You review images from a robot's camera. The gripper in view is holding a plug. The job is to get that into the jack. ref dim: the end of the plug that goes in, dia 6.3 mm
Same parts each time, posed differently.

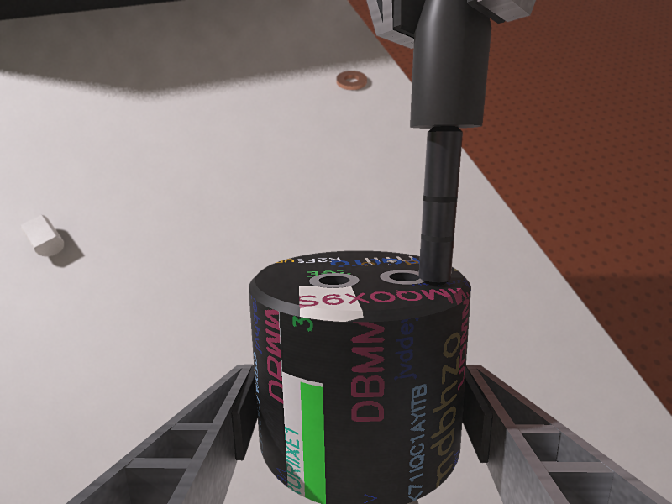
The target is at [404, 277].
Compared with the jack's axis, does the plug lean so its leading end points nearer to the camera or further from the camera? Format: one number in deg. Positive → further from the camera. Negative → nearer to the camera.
2
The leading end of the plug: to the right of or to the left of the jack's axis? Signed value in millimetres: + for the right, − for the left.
6.1
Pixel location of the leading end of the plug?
[434, 281]

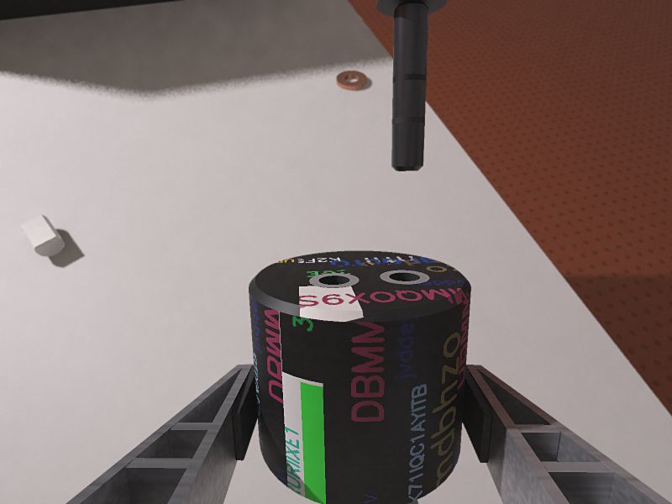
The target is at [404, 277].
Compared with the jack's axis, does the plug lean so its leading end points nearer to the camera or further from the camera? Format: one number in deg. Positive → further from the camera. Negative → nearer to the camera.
0
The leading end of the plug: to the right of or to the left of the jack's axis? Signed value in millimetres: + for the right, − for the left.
0.0
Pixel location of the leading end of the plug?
[407, 170]

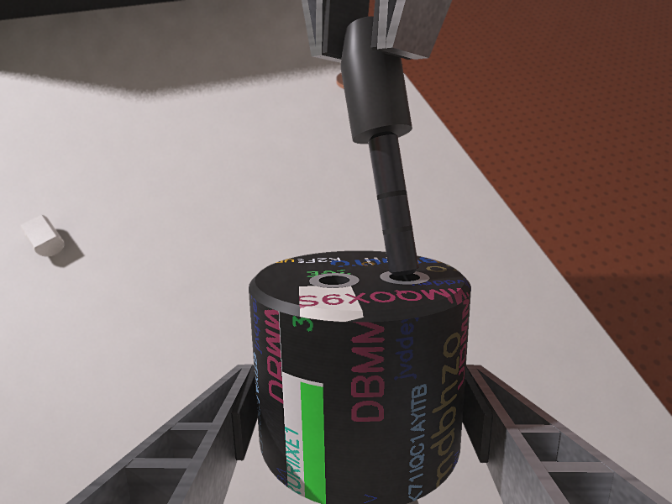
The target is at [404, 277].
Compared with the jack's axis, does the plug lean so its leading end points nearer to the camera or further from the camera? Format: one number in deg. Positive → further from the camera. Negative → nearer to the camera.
-10
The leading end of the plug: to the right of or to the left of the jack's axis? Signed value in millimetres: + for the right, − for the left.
0.0
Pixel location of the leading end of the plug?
[404, 273]

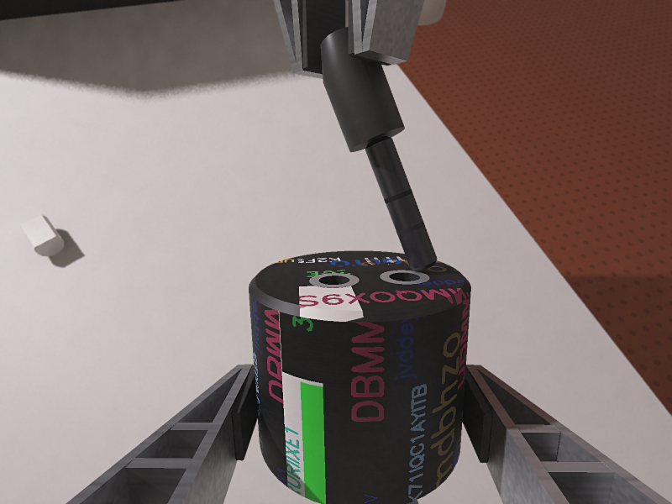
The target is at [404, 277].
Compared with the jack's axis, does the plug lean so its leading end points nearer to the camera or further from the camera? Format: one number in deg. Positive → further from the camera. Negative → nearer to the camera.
-2
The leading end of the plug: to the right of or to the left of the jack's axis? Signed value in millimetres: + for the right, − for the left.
4.4
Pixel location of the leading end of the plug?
[425, 267]

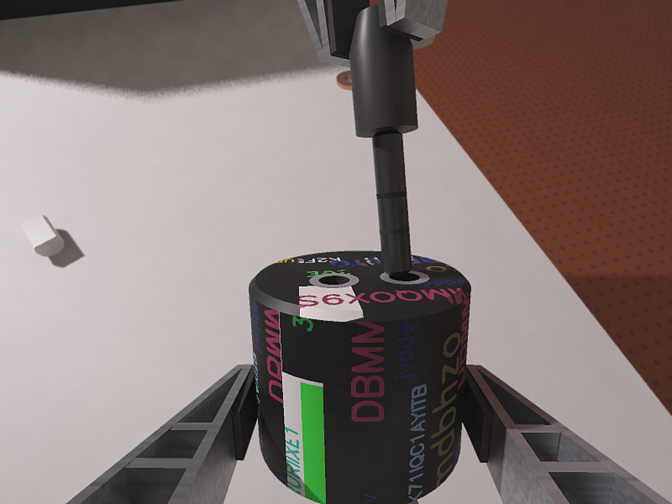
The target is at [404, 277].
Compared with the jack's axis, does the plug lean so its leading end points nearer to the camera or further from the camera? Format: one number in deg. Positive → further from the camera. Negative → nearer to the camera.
-4
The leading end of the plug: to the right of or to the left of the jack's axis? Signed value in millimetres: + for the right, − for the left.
-1.4
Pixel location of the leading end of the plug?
[397, 273]

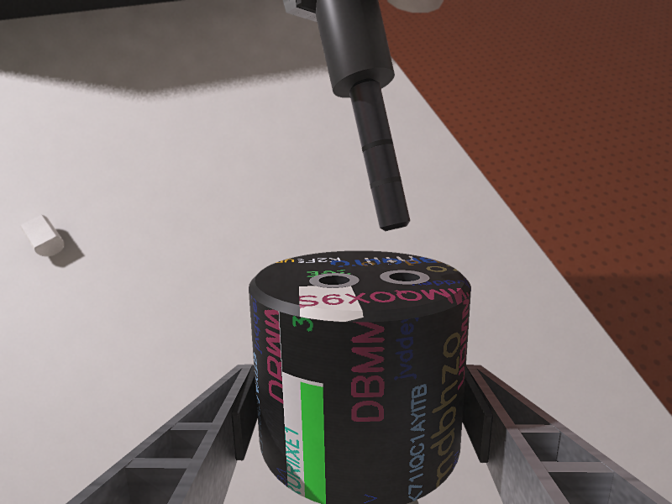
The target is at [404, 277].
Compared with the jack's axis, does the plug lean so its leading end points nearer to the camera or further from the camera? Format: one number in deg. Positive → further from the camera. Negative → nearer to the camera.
-10
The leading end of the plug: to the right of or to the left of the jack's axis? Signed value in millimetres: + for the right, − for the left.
-2.0
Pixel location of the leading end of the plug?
[395, 228]

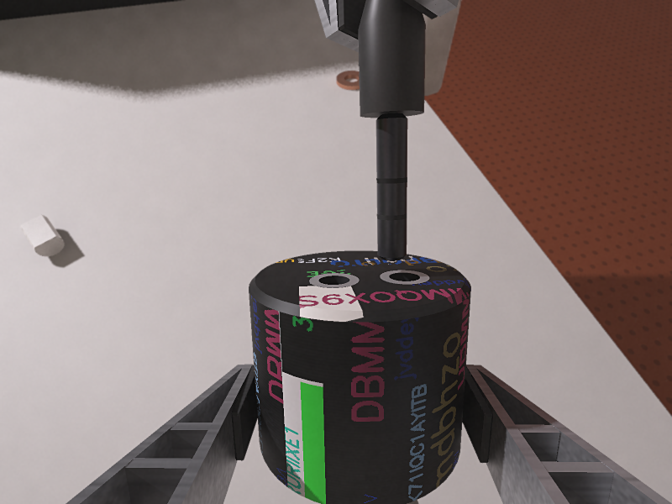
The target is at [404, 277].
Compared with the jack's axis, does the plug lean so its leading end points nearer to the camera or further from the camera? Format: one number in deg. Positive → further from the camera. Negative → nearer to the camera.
1
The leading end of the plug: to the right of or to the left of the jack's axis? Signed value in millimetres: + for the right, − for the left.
-2.8
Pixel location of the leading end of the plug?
[392, 258]

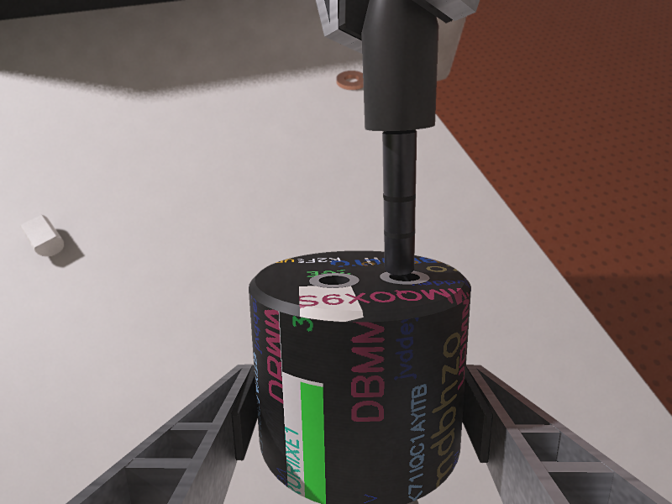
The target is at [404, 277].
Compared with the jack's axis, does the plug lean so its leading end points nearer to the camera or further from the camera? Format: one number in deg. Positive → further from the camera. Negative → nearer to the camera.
11
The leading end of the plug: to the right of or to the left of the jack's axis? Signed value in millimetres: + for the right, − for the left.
-1.1
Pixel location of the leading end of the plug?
[399, 272]
